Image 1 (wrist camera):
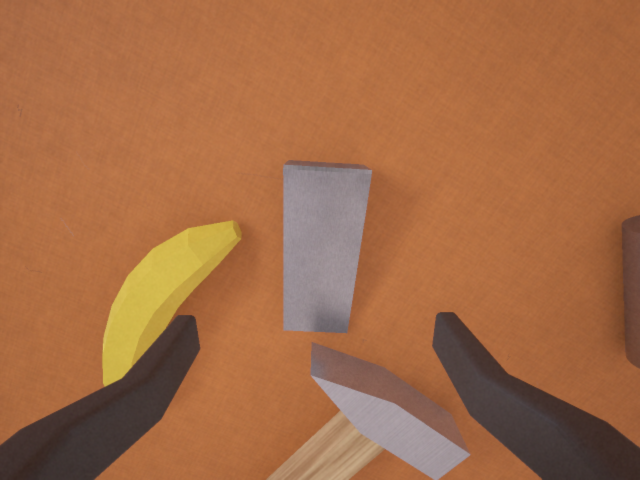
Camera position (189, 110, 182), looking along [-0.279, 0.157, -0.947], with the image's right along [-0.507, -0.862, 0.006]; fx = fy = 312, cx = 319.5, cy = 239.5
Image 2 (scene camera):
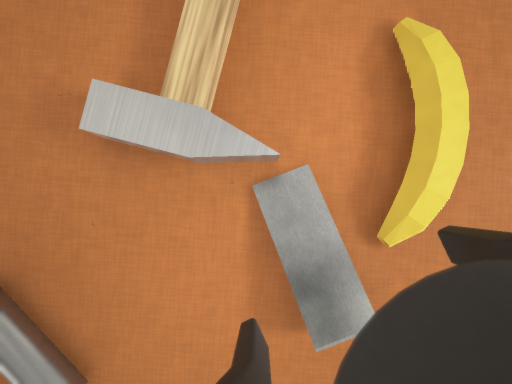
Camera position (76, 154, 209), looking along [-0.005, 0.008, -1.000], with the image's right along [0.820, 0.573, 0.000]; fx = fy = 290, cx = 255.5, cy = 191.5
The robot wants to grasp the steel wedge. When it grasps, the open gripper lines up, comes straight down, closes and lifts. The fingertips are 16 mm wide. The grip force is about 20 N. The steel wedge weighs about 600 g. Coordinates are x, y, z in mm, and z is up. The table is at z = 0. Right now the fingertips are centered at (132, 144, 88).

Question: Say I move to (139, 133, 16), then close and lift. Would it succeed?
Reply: Yes.
